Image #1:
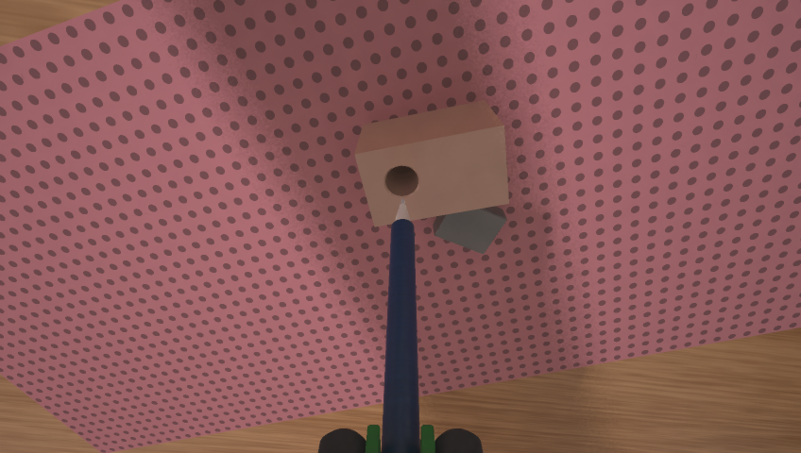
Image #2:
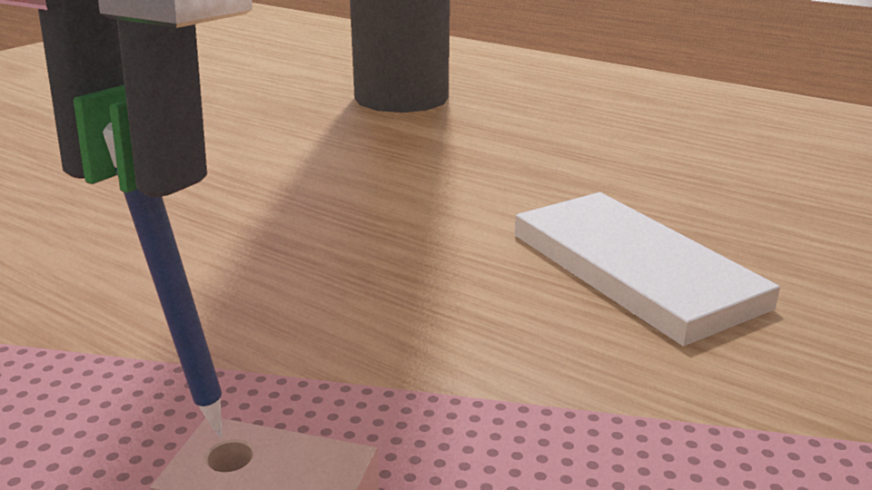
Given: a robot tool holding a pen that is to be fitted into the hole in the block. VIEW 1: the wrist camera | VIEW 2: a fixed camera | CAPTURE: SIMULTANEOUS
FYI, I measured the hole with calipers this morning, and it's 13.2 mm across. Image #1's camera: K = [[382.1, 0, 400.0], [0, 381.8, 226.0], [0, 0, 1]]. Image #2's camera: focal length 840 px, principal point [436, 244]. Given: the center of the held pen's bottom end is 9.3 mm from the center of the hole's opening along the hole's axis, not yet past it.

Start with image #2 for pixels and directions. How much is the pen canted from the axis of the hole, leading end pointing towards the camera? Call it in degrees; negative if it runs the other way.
-6.0
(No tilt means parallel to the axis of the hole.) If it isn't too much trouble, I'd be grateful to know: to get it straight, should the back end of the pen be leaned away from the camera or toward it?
Away
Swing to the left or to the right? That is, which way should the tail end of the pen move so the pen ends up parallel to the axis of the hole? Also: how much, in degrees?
6.6° right
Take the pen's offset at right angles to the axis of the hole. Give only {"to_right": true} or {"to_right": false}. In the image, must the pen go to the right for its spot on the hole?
{"to_right": true}
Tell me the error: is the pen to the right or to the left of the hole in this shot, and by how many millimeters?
To the left, 1.9 millimeters
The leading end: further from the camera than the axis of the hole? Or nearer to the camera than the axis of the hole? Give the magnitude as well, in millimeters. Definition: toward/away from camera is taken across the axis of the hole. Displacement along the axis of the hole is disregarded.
2.4 mm nearer
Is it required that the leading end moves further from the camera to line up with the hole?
yes
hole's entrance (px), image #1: [402, 182]
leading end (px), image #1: [402, 199]
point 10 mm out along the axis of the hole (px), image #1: [402, 193]
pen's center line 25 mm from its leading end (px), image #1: [402, 243]
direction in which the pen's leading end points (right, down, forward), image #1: [0.01, -0.64, 0.76]
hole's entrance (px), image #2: [229, 455]
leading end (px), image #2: [220, 437]
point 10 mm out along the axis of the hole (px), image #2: [226, 428]
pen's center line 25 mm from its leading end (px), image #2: [200, 374]
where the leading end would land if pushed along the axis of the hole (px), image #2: [224, 461]
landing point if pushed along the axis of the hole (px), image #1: [402, 188]
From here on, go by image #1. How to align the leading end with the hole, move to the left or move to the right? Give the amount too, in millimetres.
0.3 mm left
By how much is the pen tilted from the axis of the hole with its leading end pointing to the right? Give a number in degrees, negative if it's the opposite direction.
0.7
